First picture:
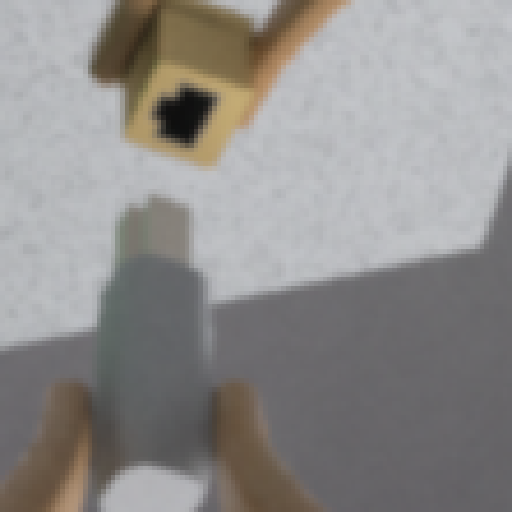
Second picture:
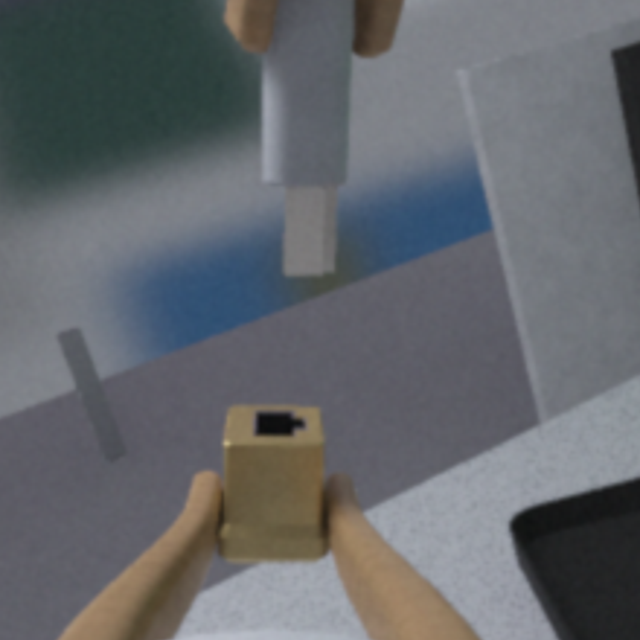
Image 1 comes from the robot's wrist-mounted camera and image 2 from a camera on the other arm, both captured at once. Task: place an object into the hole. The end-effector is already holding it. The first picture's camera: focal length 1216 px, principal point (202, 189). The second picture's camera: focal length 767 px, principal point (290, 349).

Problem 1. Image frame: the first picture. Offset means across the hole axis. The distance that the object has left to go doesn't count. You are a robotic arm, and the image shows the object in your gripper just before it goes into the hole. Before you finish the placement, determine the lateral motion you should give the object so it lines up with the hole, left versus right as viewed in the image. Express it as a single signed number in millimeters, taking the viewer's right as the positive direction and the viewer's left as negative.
+5 mm
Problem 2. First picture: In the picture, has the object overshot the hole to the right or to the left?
It has overshot to the left.
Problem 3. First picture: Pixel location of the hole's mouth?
(187, 116)
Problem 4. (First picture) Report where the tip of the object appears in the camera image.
(155, 225)
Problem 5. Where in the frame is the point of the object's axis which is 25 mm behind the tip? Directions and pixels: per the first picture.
(153, 343)
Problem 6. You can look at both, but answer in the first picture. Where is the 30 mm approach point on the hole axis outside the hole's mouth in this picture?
(189, 230)
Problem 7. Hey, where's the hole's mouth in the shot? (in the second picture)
(274, 423)
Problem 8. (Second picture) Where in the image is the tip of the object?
(303, 269)
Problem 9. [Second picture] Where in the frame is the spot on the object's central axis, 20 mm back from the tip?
(305, 153)
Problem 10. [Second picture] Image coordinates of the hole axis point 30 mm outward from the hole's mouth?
(276, 264)
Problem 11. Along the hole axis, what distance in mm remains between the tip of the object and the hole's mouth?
29 mm
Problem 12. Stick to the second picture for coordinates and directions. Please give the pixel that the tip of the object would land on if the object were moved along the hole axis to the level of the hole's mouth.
(300, 419)
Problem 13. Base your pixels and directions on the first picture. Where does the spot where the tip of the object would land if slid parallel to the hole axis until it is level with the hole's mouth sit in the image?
(156, 116)
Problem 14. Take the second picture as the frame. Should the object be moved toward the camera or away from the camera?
toward the camera
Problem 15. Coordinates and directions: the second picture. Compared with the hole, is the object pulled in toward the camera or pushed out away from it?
Pushed out
